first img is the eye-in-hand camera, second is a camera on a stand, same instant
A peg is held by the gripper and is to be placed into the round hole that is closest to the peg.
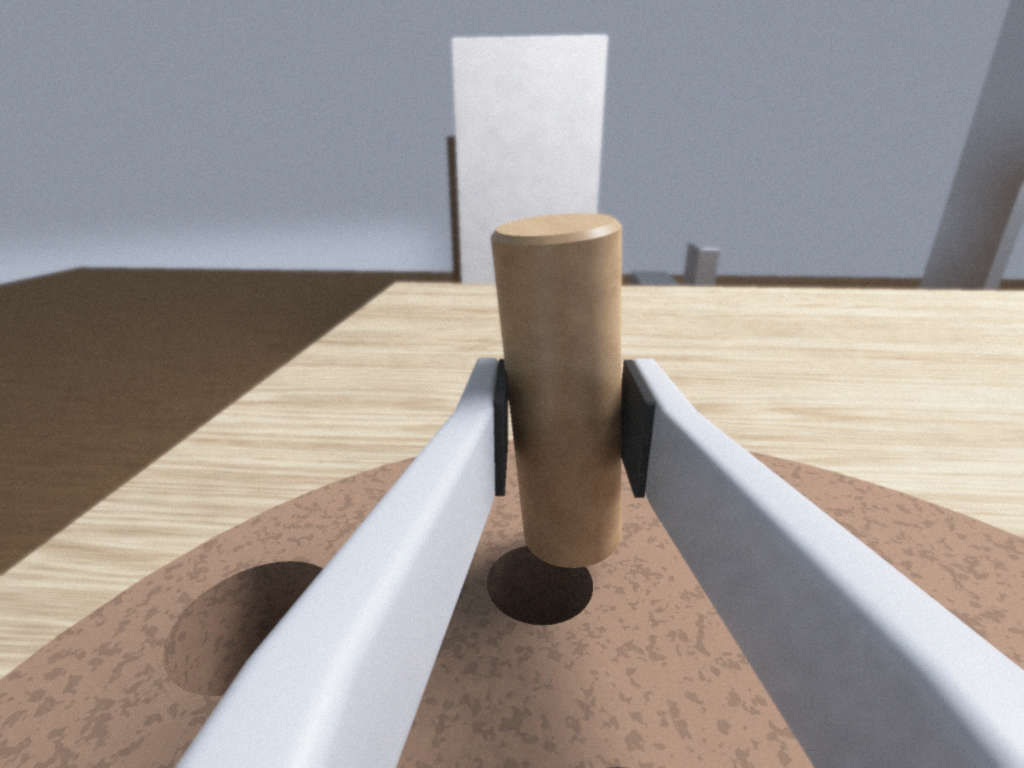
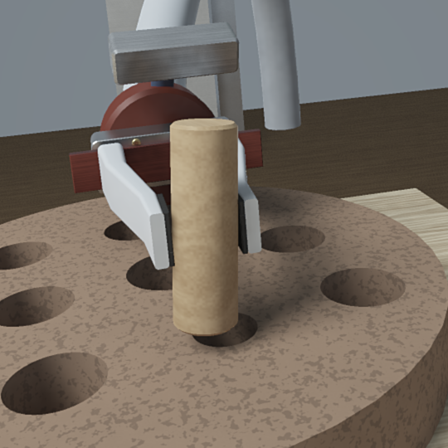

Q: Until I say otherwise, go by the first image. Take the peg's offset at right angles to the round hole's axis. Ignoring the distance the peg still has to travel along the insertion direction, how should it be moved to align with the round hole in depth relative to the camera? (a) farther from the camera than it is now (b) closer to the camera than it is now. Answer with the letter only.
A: b

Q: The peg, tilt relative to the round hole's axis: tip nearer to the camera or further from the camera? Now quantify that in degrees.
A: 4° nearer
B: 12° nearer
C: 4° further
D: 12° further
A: C

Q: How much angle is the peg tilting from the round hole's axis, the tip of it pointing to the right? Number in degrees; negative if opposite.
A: 5

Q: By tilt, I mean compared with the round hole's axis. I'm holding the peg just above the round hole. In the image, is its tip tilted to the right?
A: Yes
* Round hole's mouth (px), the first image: x=539, y=581
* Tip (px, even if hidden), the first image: x=572, y=534
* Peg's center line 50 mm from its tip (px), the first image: x=562, y=367
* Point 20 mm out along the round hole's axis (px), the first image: x=541, y=519
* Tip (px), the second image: x=205, y=322
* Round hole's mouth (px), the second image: x=224, y=328
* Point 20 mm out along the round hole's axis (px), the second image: x=220, y=285
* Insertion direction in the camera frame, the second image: [0.07, 0.97, 0.22]
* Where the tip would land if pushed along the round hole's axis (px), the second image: x=207, y=342
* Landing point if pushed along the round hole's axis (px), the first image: x=570, y=559

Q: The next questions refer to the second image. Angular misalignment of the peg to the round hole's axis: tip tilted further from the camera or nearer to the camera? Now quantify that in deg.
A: Nearer, 4°
